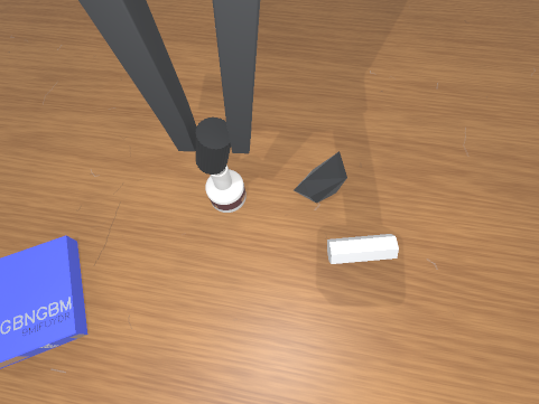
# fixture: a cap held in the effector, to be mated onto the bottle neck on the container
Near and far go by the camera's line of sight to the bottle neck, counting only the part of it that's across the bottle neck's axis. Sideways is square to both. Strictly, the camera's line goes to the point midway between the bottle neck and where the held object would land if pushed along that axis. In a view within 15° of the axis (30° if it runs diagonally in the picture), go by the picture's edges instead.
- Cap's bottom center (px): [211, 160]
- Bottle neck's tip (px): [218, 168]
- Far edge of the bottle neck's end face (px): [215, 160]
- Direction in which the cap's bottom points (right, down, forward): [-0.23, 0.34, 0.91]
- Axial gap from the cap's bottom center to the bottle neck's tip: 0.0148 m
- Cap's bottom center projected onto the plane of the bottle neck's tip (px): [217, 174]
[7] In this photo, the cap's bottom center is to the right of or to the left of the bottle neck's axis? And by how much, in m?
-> Left, 0.0017 m
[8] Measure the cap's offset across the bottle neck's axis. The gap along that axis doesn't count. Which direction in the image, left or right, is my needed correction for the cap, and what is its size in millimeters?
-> Right, 1.7 mm
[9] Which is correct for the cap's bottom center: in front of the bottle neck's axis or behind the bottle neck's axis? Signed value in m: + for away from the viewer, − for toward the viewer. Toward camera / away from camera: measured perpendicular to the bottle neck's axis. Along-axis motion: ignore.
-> -0.0039
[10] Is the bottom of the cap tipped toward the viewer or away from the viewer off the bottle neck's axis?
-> Away
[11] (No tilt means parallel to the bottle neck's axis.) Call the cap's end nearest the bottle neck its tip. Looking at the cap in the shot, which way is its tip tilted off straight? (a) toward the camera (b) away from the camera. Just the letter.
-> b
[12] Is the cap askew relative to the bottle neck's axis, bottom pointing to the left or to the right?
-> Left
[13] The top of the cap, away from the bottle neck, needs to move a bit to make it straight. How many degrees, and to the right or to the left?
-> 11° to the left
